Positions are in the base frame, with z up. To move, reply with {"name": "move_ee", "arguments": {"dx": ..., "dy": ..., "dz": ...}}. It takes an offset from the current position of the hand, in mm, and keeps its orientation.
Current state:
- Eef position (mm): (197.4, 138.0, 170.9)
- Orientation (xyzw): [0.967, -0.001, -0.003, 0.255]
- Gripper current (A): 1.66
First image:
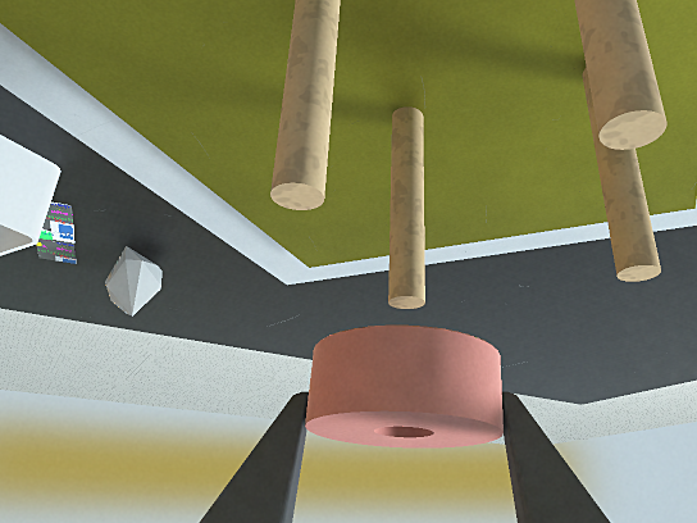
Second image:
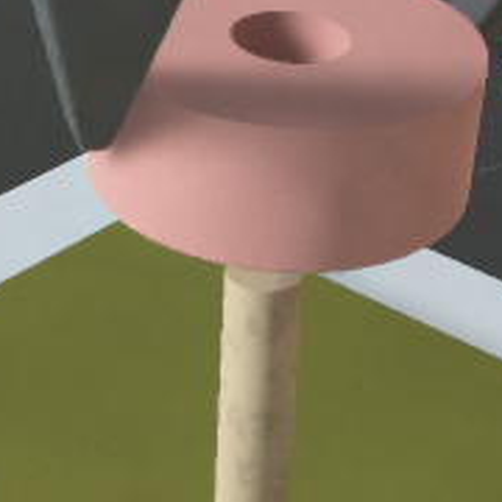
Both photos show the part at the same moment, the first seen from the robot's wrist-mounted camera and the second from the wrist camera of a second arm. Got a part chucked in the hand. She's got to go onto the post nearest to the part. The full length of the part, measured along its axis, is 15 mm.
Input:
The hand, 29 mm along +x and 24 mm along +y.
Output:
{"name": "move_ee", "arguments": {"dx": 29.0, "dy": 24.0, "dz": 0.0}}
